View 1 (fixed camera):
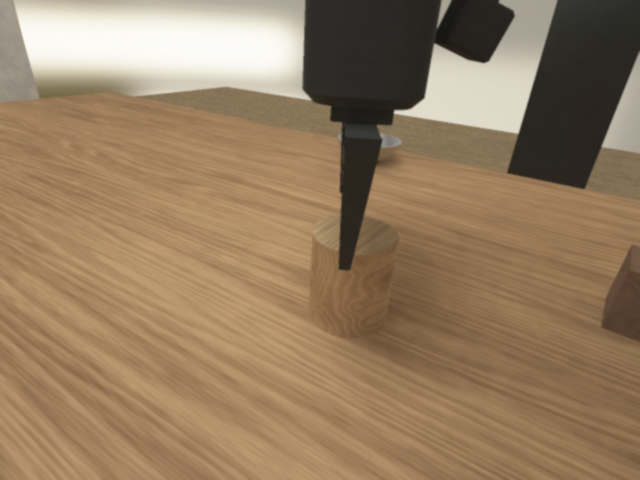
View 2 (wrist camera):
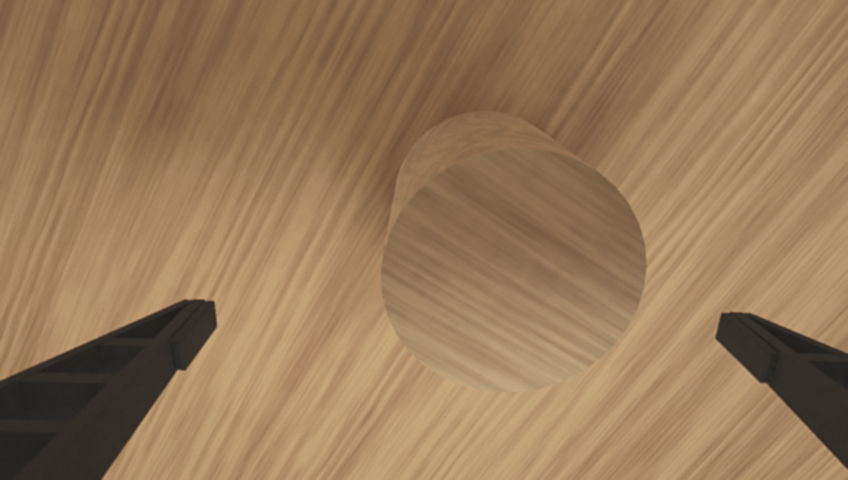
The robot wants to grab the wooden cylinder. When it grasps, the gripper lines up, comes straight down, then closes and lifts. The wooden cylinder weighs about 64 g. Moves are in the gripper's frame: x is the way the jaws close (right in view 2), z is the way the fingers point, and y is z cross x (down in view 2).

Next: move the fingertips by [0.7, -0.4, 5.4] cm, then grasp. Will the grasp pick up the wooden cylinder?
Yes.

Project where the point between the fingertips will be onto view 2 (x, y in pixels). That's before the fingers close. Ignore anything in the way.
[477, 213]

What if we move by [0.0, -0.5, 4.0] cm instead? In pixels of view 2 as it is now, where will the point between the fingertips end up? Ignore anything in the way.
[456, 225]

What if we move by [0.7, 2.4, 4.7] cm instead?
[476, 317]

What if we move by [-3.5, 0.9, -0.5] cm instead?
[277, 370]

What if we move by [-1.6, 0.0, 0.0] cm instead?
[379, 316]

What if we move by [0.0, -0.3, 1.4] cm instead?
[465, 274]

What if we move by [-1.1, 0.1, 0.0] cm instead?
[407, 324]
